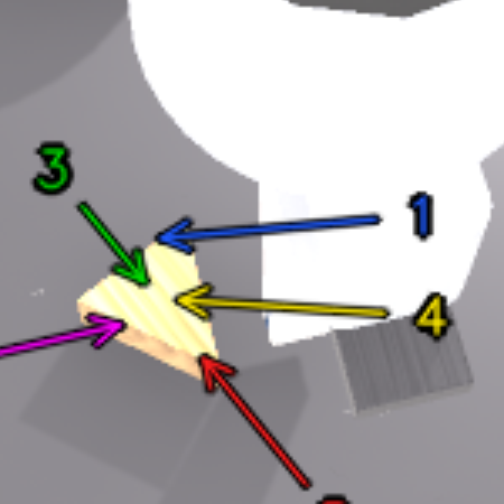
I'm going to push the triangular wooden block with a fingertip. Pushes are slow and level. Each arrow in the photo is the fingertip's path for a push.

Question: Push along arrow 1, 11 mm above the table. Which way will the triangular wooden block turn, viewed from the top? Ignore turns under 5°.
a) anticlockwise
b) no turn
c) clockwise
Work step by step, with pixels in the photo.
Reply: The push goes from [376, 219] to [161, 238].
In the photo, it goes mostly left.
The center of mass is at [161, 306]. Projected to the push's height, it's at [161, 301].
The push's line passes above the center of mass.
Pushing left, above the center of mass, turns it counterclockwise.
Answer: a
